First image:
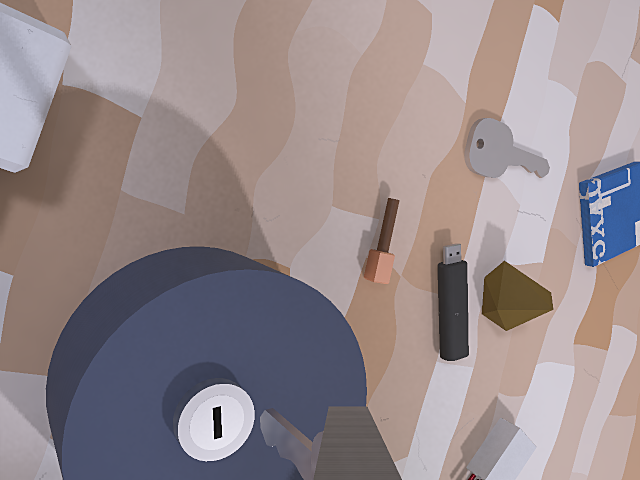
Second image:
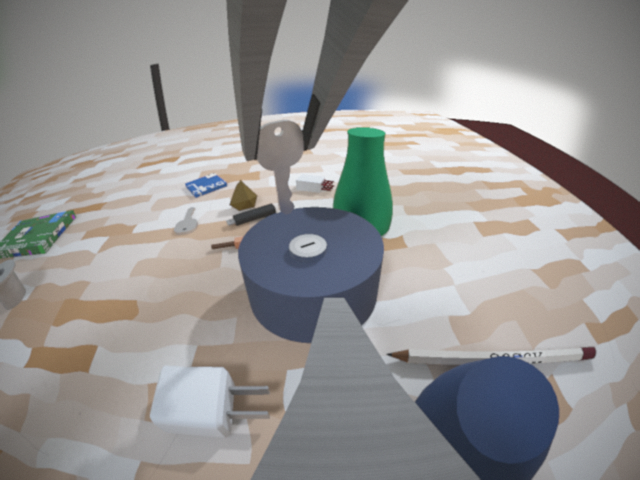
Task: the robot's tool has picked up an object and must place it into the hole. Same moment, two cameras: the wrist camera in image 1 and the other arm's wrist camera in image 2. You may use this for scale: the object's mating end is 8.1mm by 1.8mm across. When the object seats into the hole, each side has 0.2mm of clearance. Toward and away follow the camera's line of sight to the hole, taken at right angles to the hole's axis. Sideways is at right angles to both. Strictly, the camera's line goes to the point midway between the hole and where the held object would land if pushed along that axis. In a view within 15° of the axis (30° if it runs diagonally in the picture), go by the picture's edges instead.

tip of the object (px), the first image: (264, 421)
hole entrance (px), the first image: (217, 422)
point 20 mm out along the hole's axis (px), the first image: (248, 460)
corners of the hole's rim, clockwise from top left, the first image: (212, 407), (220, 405), (222, 437), (214, 439)
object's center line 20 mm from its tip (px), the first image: (306, 461)
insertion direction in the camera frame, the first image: [-0.49, -0.14, 0.86]
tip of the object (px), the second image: (287, 213)
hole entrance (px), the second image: (307, 245)
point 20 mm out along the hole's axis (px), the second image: (305, 212)
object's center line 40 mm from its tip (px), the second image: (278, 135)
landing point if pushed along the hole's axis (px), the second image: (290, 246)
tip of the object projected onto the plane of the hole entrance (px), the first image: (230, 387)

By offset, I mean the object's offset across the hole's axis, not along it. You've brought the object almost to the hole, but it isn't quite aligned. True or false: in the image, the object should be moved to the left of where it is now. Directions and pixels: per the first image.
True

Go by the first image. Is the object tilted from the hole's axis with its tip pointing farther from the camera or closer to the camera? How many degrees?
farther, 2°

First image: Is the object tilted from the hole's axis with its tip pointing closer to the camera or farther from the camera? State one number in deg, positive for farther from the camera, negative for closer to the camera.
2

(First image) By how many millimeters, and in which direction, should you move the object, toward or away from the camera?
5 mm away from the camera

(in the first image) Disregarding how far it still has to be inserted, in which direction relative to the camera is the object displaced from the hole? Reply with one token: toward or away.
toward
